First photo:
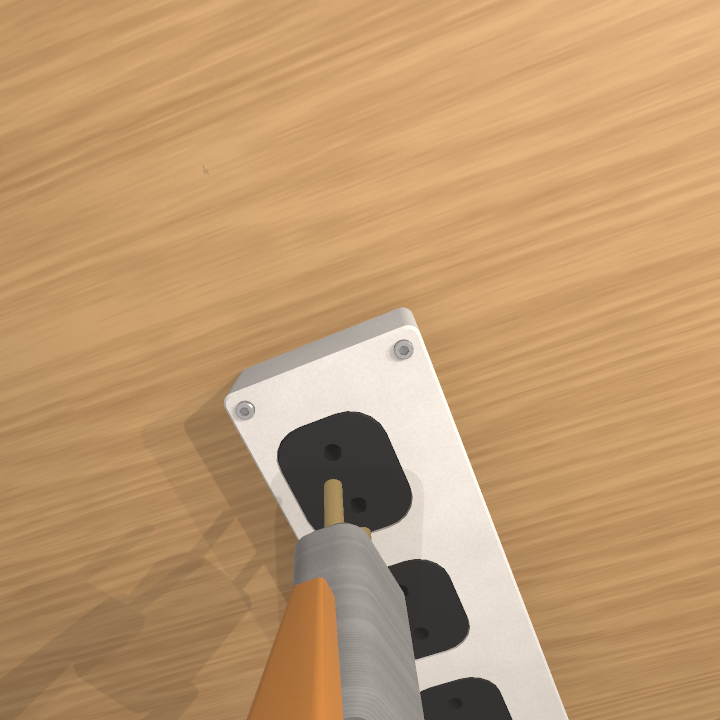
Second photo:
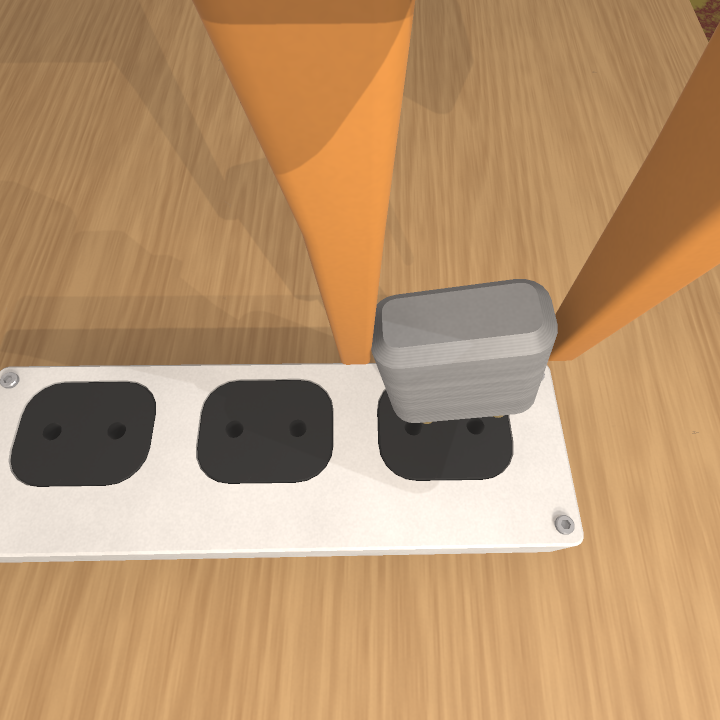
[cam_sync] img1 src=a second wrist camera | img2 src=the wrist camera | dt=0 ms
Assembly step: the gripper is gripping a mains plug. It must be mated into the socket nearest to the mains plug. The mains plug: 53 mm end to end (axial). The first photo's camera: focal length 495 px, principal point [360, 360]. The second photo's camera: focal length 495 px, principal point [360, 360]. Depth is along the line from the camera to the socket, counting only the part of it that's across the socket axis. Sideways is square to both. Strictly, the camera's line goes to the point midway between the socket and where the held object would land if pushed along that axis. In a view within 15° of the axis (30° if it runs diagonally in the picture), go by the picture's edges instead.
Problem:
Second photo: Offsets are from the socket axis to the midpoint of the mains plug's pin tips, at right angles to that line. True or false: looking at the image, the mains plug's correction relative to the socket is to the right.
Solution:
False
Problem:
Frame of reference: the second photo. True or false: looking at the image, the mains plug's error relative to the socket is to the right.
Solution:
True
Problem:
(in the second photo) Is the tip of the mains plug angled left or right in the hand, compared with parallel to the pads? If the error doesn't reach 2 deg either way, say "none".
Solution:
Right
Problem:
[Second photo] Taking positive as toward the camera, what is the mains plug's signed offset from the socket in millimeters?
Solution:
+1 mm
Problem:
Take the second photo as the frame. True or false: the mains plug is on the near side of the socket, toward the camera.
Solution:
True
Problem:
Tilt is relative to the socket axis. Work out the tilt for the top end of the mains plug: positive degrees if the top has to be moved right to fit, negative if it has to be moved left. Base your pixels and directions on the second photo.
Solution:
+10°
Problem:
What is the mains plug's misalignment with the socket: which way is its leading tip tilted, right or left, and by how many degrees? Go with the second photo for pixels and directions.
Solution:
Right, 10 degrees
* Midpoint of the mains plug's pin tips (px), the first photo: [348, 508]
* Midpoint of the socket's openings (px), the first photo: [345, 479]
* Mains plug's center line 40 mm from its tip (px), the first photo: [358, 675]
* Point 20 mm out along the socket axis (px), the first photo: [343, 524]
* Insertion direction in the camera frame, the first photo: [0.00, -0.34, 0.94]
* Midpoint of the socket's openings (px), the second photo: [444, 426]
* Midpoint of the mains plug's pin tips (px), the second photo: [461, 413]
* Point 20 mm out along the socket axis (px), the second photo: [457, 402]
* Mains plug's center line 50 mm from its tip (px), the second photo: [459, 322]
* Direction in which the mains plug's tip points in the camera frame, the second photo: [0.19, 0.43, 0.88]
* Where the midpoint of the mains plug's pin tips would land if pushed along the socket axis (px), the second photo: [450, 432]
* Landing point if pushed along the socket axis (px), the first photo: [349, 472]
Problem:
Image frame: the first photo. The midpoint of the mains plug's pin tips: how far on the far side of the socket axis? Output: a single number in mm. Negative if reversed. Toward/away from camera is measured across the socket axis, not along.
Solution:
-2
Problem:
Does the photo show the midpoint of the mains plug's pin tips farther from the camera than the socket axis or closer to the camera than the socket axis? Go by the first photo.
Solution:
Closer
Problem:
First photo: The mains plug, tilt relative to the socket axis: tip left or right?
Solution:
Left
